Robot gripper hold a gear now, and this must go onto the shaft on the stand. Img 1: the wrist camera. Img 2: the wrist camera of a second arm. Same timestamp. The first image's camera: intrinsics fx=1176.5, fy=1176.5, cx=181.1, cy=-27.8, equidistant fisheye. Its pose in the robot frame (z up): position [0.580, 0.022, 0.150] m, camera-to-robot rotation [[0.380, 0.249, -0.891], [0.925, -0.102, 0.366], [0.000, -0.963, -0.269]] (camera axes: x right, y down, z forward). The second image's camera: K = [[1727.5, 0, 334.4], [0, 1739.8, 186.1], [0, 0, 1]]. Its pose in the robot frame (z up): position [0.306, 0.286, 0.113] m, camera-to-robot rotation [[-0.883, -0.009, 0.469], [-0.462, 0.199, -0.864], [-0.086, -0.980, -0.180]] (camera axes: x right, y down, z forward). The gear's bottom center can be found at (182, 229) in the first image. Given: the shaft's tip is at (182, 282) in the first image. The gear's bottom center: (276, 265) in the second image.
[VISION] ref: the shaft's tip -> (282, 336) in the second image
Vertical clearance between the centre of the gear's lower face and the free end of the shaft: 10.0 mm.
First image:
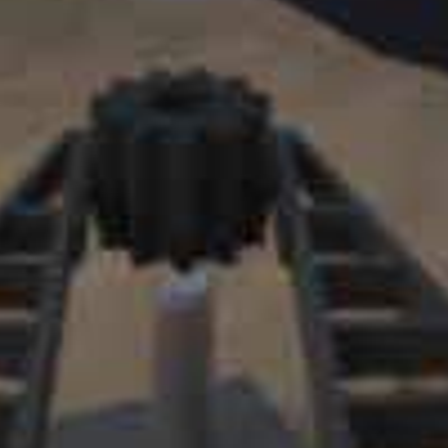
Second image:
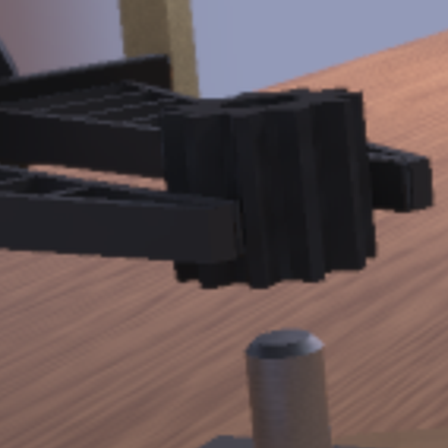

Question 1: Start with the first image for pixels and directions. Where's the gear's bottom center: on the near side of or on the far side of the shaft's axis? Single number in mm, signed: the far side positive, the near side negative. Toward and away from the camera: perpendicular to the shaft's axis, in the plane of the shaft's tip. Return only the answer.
0.0
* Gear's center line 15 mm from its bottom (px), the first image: (181, 145)
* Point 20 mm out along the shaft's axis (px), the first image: (182, 173)
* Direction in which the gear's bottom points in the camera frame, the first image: [0.01, 0.96, 0.29]
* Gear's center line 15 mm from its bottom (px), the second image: (265, 157)
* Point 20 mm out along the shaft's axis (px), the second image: (269, 194)
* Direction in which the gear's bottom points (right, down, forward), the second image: [0.09, 0.98, 0.16]
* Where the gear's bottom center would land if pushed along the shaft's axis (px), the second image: (282, 336)
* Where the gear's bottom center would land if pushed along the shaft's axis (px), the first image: (182, 283)
